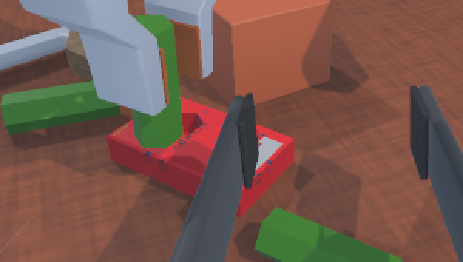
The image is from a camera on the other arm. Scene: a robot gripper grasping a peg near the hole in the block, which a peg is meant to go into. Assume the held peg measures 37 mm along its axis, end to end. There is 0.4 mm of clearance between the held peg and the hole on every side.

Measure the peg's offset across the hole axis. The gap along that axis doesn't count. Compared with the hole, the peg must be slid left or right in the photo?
Right

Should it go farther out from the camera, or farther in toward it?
Farther out from the camera, 16.7 mm.

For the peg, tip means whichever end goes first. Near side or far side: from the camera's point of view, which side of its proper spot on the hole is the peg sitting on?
Near side

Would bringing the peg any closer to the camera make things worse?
Yes
